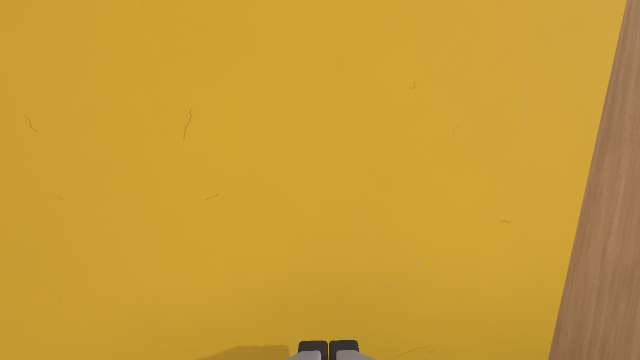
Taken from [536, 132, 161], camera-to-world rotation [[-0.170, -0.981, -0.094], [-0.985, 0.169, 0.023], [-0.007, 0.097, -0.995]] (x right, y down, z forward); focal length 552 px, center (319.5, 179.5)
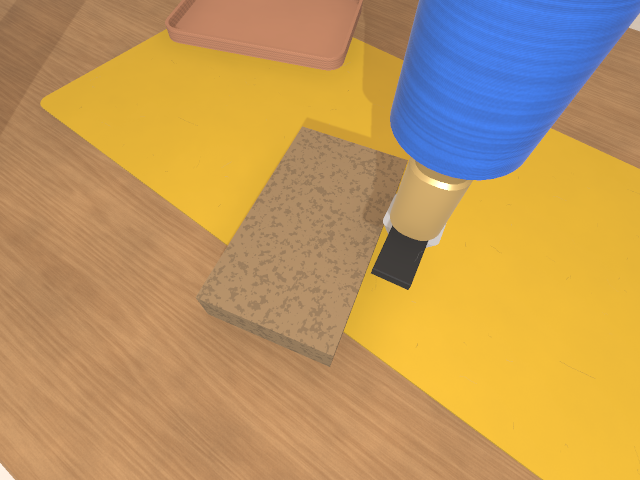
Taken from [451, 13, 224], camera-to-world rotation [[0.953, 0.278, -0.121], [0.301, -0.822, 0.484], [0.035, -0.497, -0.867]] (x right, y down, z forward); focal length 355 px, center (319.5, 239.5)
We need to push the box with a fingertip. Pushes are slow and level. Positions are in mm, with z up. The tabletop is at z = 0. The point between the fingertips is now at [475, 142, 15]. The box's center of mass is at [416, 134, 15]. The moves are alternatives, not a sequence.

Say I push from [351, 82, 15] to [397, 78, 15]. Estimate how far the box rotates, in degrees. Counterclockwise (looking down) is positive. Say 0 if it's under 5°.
18

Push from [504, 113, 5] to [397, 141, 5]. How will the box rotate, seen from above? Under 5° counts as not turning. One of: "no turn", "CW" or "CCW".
no turn

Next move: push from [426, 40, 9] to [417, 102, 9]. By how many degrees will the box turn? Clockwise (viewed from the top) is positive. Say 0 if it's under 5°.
0

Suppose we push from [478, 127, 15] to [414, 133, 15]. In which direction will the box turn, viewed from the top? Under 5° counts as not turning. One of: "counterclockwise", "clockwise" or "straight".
straight

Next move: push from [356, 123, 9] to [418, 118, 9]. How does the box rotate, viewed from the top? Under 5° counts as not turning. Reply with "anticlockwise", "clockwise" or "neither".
anticlockwise

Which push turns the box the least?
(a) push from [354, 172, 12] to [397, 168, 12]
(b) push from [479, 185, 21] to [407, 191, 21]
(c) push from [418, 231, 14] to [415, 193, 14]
(c)

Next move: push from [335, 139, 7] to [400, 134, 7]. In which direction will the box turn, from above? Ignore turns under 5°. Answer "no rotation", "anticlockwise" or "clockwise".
no rotation

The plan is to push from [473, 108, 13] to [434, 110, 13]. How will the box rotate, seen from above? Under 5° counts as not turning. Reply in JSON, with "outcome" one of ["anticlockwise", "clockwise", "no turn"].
{"outcome": "clockwise"}

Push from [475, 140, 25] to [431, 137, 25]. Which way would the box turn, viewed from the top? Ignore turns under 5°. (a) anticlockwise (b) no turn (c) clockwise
b

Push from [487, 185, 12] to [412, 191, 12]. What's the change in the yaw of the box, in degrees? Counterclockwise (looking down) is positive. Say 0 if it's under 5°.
31

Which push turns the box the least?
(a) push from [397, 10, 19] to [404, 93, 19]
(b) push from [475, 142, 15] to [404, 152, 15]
(a)
